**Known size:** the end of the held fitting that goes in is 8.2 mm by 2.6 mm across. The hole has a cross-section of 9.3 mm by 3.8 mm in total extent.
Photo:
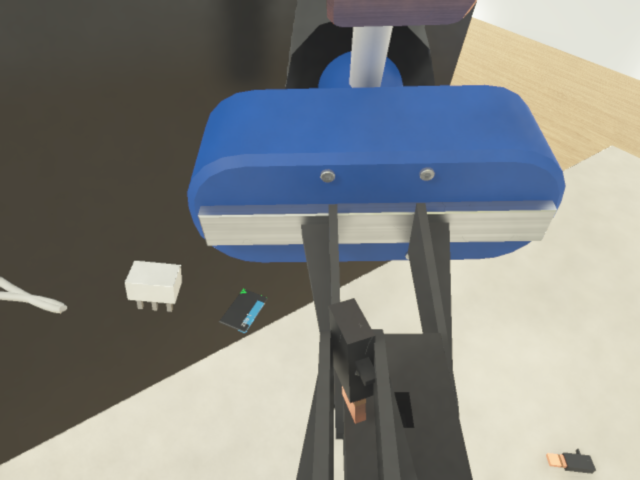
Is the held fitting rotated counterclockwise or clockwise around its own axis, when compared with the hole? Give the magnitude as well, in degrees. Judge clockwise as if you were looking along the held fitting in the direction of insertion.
19° counterclockwise

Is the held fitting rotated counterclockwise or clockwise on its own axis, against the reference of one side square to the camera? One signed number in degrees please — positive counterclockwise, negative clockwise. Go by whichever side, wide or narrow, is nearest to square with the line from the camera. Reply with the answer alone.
20

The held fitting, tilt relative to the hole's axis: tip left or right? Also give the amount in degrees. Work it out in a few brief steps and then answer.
Tip at (353, 407)
30 mm back along its center line: (351, 325)
If it were straight, that would be at (358, 333)
The difference has a component of 8.3 px left
At about 5.11 px/mm, that's 8.3 / 5.11 = 1.6 mm
Its tail end leans asin(1.6 / 30) = 3° that way, so its tip points right
Final answer: 3° right

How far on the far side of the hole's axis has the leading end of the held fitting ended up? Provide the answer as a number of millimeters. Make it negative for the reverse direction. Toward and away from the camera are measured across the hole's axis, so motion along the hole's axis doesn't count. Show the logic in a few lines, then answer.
Tip at (353, 407), hole at (404, 409)
Gap along the axis ≈ 3.1 mm
Pushed straight in, it lands at (353, 413)
Its miss has a component of 14.0 px closer to the camera
Scale that way ≈ 3.87 px/mm
Offset = 14.0 / 3.87 = 3.6 mm
Final answer: -3.6

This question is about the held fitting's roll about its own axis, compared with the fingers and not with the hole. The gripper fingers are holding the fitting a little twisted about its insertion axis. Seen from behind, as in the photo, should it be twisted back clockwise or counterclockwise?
Clockwise

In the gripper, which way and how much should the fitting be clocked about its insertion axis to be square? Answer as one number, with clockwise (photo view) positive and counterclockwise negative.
21°

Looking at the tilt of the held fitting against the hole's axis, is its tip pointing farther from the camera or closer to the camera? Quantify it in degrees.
3° closer

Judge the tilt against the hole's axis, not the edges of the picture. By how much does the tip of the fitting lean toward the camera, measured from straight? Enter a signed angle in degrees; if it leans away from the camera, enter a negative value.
3°

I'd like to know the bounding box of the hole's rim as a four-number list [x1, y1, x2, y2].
[394, 391, 414, 428]

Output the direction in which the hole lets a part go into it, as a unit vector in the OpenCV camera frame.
[0.03, 0.73, 0.68]

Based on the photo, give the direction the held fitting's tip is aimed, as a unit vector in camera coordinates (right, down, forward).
[0.07, 0.77, 0.63]

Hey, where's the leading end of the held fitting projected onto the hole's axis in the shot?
(405, 403)

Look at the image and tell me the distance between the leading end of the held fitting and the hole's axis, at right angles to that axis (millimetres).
12.4
